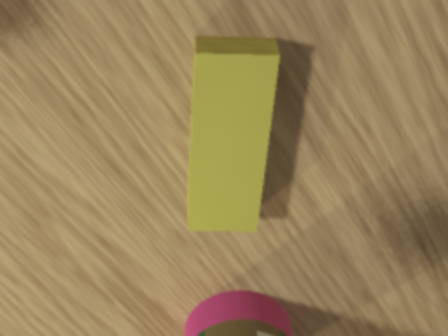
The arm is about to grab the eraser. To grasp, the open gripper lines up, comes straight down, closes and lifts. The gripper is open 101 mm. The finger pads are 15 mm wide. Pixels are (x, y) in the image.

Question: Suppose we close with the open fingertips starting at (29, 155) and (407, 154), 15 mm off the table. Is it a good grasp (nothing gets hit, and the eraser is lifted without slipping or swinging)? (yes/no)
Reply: no
